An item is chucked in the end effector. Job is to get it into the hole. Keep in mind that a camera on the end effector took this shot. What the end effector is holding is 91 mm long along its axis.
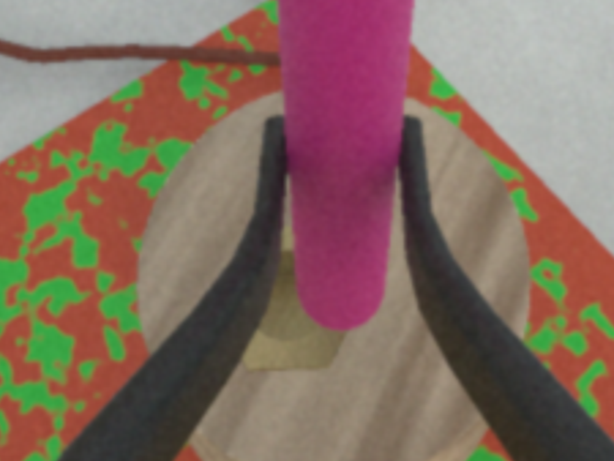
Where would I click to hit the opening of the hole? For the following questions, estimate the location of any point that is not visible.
(288, 293)

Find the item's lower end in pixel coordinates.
(340, 283)

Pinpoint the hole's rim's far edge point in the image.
(286, 249)

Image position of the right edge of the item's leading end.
(385, 279)

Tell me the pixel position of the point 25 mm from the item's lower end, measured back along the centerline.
(341, 217)

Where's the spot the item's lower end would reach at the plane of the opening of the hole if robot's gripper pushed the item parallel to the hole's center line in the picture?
(341, 313)

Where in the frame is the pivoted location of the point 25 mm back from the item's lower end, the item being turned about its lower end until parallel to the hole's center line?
(340, 218)

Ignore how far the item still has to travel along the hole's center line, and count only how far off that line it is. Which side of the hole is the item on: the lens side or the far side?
the lens side

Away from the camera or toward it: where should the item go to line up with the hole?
Away from it
